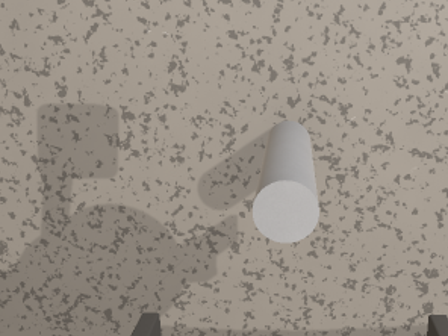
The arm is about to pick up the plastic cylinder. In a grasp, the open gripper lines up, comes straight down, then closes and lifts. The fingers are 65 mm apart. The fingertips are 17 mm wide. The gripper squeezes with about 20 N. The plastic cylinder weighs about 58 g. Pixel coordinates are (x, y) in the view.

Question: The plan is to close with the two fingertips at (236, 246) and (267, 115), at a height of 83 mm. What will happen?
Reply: It slips out as the fingers close.
